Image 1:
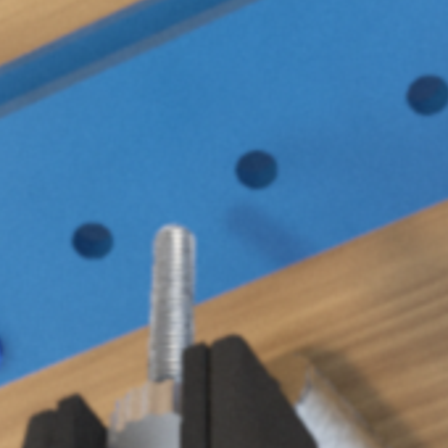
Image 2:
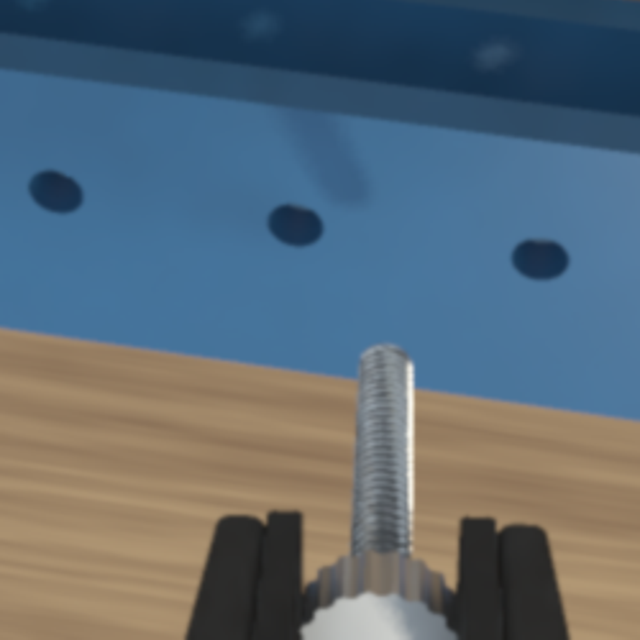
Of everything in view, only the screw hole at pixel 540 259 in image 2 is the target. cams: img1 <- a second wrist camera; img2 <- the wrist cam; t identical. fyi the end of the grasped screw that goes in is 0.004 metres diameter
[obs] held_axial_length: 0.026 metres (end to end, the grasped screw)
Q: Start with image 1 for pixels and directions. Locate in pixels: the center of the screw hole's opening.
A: (92, 241)

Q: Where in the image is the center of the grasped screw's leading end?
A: (174, 240)

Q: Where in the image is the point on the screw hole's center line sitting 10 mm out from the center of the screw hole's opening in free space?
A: (85, 290)

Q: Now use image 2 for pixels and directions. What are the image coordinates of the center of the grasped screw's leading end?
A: (385, 363)

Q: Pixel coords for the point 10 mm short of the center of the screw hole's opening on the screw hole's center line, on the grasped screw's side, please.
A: (535, 353)

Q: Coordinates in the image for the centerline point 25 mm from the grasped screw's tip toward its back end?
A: (378, 635)

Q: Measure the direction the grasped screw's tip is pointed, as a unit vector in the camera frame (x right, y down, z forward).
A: [0.03, -0.45, 0.89]

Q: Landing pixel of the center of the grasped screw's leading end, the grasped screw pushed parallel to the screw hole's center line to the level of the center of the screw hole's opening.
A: (402, 257)

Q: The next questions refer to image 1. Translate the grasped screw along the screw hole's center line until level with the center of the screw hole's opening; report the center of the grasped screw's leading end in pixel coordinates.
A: (175, 188)

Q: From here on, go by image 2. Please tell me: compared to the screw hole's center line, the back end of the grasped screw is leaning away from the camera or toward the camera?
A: toward

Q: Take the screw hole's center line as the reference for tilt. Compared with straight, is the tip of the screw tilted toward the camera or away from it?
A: The tip is tilted 9° away from the camera.

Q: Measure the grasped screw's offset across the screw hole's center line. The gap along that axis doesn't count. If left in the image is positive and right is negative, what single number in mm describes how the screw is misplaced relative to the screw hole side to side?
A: +10.9 mm

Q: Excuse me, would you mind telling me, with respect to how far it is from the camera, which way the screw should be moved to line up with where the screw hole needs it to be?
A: Nearer the camera

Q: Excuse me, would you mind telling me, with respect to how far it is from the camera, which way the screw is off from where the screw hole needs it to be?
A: Too far from the camera

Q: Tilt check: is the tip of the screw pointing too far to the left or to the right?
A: left

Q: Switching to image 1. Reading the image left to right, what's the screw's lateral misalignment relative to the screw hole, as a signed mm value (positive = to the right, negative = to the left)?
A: +8.4 mm

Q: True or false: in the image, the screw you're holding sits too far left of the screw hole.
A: False
